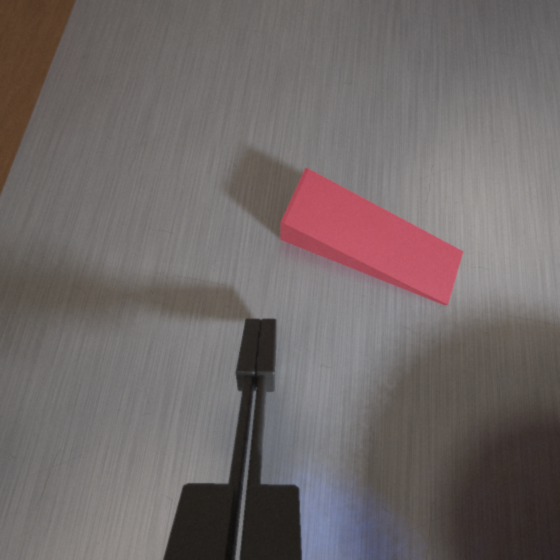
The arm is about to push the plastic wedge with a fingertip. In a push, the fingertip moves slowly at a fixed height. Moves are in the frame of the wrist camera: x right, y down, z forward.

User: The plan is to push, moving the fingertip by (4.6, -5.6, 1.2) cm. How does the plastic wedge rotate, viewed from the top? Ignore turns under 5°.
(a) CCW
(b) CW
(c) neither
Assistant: b
